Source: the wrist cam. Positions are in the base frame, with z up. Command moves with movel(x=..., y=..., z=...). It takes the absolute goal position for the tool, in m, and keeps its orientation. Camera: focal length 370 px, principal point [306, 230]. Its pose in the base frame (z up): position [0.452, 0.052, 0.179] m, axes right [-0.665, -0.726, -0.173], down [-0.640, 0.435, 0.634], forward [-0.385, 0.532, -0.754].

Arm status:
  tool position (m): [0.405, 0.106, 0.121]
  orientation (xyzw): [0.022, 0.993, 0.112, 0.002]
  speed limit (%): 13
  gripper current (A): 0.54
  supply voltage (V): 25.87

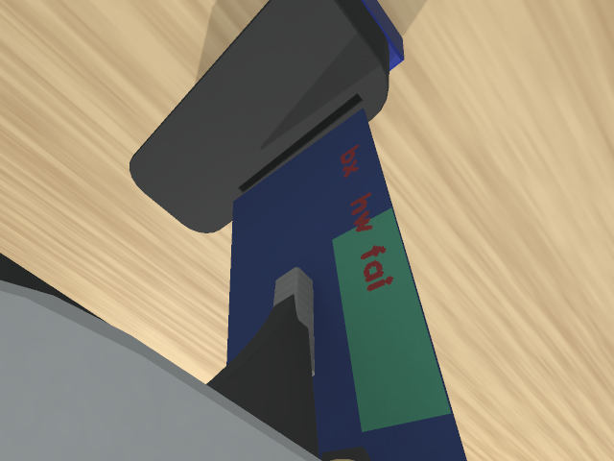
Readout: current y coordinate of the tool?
0.106
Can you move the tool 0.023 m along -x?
movel(x=0.382, y=0.106, z=0.121)
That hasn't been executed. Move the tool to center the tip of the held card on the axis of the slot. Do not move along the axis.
movel(x=0.405, y=0.108, z=0.121)
